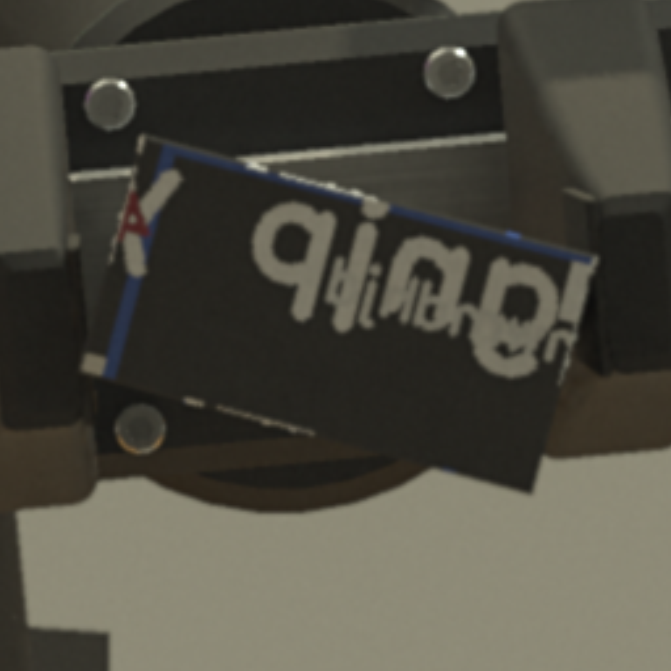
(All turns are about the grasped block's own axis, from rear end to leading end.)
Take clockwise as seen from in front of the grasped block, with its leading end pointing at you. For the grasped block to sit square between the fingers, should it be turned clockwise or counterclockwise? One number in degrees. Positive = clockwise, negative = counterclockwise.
-20
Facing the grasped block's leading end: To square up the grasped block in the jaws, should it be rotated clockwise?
No
